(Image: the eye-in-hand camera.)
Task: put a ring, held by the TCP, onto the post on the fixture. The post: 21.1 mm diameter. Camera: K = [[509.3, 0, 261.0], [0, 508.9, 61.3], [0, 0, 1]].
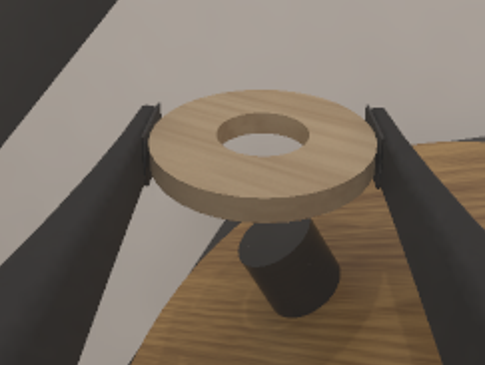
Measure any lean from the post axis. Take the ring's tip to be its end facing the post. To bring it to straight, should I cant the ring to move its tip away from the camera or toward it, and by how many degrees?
Tip toward the camera, 10°
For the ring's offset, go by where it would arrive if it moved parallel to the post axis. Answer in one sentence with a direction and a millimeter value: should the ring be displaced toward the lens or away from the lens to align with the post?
It should be displaced 3.3 mm away from the lens.
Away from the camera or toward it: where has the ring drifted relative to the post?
Toward it
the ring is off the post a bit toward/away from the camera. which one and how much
toward, 3.3 mm
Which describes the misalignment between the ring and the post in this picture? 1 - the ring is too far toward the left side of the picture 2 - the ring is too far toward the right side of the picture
2
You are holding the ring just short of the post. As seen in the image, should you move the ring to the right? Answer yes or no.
No
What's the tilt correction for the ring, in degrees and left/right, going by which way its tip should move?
27° right
